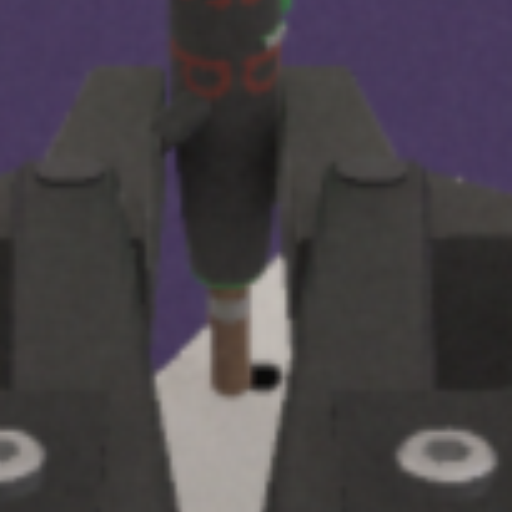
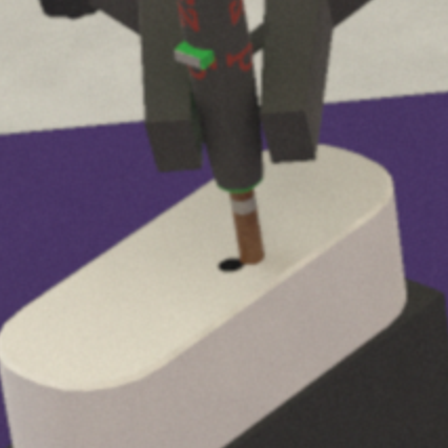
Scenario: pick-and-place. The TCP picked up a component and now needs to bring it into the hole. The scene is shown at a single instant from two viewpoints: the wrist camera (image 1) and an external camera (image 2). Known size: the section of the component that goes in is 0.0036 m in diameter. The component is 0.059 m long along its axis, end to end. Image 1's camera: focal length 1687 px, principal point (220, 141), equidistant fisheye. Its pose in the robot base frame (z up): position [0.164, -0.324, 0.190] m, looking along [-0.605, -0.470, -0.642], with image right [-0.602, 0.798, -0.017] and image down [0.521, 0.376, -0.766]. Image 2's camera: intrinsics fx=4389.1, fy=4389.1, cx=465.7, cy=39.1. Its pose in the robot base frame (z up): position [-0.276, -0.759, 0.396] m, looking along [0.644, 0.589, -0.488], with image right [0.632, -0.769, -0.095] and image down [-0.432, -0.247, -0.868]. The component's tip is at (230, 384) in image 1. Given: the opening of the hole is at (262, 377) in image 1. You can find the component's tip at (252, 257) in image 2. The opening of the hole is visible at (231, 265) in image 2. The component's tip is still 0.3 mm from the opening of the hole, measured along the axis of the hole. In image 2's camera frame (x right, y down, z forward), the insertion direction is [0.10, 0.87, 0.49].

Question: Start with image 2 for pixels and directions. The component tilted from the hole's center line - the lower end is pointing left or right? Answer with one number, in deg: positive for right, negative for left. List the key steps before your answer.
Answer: Lower end at (252, 257)
30 mm back along its center line: (223, 82)
If it were straight, that would be at (226, 70)
The difference has a component of 3.9 px left
At about 7.43 px/mm, that's 3.9 / 7.43 = 0.5 mm
Its back end leans asin(0.5 / 30) = 1° that way, so its lower end points right
Final answer: 1
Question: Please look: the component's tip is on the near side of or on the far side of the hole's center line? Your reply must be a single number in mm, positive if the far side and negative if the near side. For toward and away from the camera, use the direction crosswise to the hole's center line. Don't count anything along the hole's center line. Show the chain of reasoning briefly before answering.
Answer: Image 2: lower end at (252, 257), hole at (231, 265)
Image 1: lower end at (230, 384), hole at (262, 377)
Let g be the gap along the axis, d the offset away from image 2's camera, and s the offset to the right in image 2
s ≈ 3.0 mm
In image 2 it looks 0.6 mm out along the axis: 0.85 g + 0.53 d = 0.6
In image 1 it looks -0.7 mm out along the axis: 0.67 g - 0.73 d - 0.13 s = -0.7
Solving: g = 0.3 mm, d = 0.7 mm
Final answer: 0.7
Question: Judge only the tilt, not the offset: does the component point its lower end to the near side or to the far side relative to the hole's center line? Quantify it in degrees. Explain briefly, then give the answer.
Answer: Lower end at (252, 257)
30 mm back along its center line: (223, 82)
If it were straight, that would be at (226, 70)
The difference has a component of 10.5 px to the near side
At about 3.63 px/mm, that's 10.5 / 3.63 = 2.9 mm
Its back end leans asin(2.9 / 30) = 6° that way, so its lower end points to the far side
Final answer: 6° to the far side
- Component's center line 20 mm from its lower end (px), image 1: (227, 205)
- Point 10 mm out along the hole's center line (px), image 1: (262, 299)
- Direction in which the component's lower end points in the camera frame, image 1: [0.02, 0.83, 0.56]
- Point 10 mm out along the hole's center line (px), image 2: (222, 203)
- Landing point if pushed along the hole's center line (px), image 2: (252, 259)
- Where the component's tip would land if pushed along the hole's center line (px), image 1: (230, 386)
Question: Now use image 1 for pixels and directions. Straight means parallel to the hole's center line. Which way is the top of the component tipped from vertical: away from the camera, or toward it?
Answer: away
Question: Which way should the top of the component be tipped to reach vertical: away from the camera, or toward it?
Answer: toward
